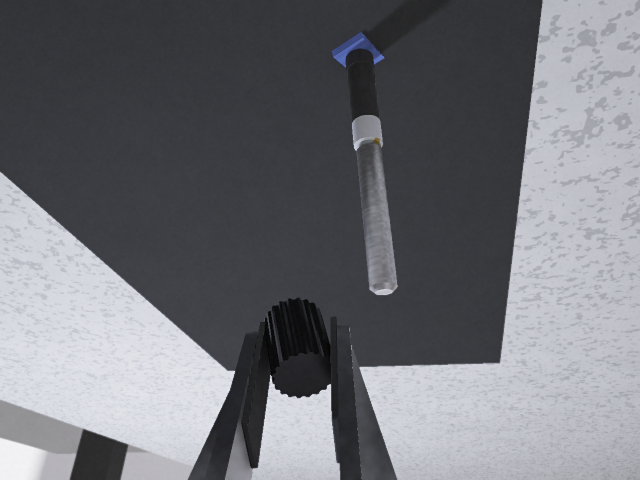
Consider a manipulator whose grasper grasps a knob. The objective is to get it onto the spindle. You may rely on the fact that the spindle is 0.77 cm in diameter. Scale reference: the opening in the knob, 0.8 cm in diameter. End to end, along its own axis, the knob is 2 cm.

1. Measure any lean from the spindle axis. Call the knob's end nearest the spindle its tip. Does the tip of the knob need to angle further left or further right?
Further right
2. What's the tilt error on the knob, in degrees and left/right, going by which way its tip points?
9.5° left
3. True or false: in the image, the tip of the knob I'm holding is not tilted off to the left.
False
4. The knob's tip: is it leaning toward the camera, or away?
away
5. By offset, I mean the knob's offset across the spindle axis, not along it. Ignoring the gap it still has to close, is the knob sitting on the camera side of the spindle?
No
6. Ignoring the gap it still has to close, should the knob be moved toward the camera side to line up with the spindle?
Yes
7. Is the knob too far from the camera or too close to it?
Too far from the camera, by 3.0 mm.
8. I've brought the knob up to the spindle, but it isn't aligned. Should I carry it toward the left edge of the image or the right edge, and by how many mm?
The right edge, 25.2 mm
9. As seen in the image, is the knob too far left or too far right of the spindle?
Too far left
